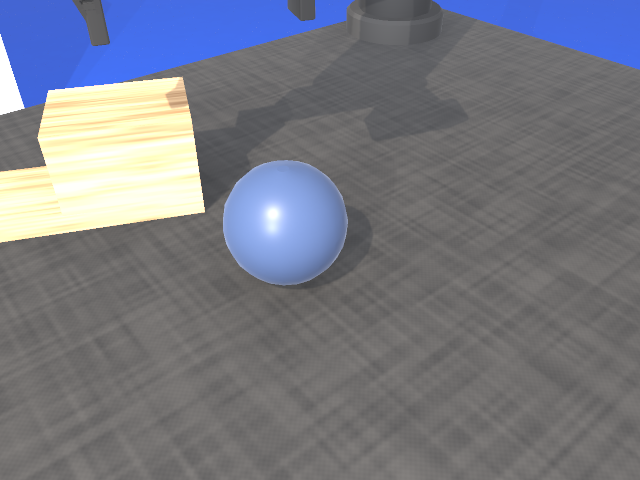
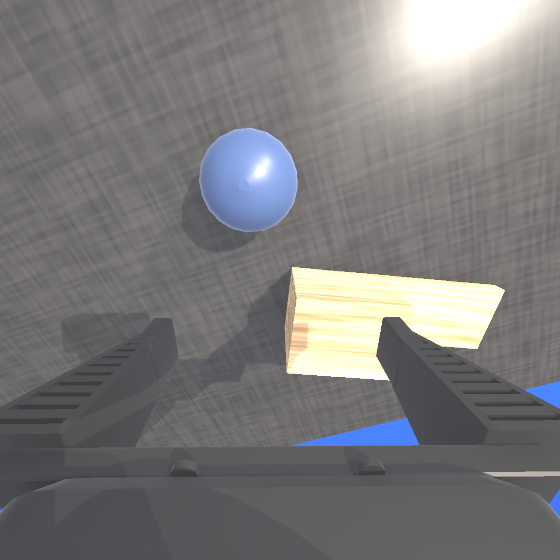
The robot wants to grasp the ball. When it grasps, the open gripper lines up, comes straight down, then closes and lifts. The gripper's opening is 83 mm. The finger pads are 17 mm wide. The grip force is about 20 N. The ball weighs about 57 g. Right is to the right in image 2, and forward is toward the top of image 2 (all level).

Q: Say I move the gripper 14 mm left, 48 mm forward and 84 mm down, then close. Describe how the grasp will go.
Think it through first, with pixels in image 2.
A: Open fingertips: (191, 198) and (320, 198)
Their height above the table: 18 mm
Way in: clear.
The fingers overlap it by 38 mm from their tips.
Width at the pads: 56 mm
Once gripped, the pads press on it head-on.
Weight: about 57 g
Center of mass: (249, 183), 9 mm horizontally from the middle of where it's gripped
The pads can hold that.
Answer: It's held firmly, and lifts cleanly.

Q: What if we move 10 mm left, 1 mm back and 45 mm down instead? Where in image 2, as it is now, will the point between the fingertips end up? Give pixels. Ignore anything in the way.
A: (260, 292)

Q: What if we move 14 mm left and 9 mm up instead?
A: (241, 351)

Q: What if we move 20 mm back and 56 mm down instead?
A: (277, 312)

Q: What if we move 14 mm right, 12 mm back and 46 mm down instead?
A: (300, 308)

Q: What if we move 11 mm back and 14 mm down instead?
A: (277, 340)

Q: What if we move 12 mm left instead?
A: (248, 337)

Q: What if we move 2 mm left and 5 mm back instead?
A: (273, 346)
